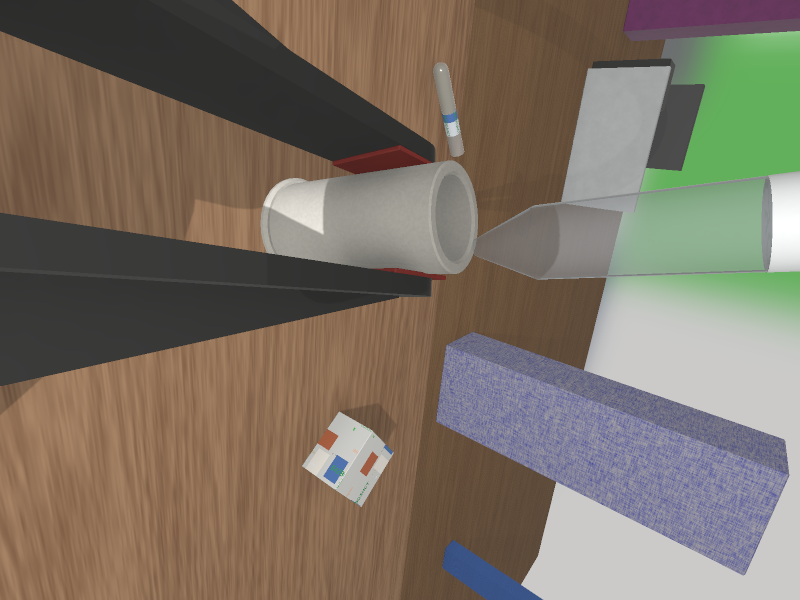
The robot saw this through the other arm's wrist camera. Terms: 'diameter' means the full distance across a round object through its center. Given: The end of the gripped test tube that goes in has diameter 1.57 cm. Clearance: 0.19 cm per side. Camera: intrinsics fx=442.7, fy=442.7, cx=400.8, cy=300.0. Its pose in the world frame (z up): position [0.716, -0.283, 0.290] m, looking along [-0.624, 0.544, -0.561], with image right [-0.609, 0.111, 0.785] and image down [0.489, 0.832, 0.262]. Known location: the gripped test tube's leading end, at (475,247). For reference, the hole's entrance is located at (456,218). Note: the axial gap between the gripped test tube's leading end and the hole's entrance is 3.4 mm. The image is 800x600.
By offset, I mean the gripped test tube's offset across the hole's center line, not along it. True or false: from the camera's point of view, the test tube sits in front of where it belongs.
False

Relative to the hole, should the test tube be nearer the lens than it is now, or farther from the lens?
Nearer

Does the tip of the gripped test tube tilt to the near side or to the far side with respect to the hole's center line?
far side

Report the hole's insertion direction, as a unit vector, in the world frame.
[0.16, 0.17, -0.97]

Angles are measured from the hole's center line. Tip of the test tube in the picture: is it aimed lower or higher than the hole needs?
lower

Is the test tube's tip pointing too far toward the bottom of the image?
Yes

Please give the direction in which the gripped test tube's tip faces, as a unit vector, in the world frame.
[0.15, 0.22, -0.96]

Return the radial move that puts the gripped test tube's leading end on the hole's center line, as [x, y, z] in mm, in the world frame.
[-0.3, -7.2, -1.3]
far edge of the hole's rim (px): (473,218)
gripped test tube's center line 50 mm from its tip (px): (751,225)
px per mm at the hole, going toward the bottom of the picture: 4.4
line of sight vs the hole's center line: 65°
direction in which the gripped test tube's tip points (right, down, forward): [-0.83, 0.01, 0.56]
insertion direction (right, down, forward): [-0.84, -0.03, 0.53]
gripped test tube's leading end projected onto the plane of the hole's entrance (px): (462,248)
